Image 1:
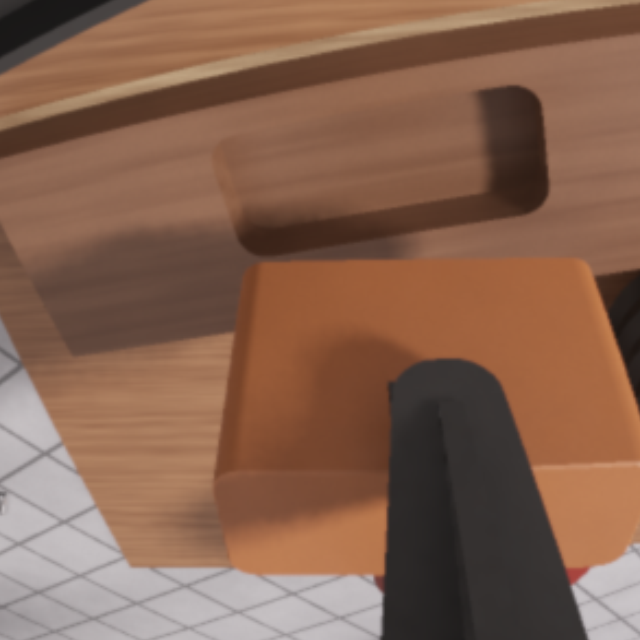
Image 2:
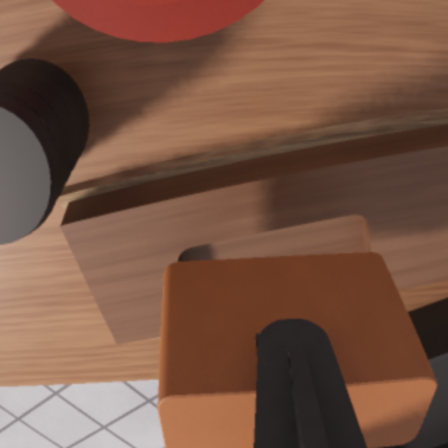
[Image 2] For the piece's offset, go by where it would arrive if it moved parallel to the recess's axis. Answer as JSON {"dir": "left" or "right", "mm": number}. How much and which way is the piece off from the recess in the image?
{"dir": "left", "mm": 2.3}
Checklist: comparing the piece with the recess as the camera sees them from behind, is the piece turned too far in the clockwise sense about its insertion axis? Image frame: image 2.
Yes
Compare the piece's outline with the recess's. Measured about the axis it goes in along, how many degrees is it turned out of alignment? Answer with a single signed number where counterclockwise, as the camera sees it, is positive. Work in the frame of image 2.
-10 degrees
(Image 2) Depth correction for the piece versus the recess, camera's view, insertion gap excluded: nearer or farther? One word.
farther
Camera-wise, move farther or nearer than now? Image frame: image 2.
Farther
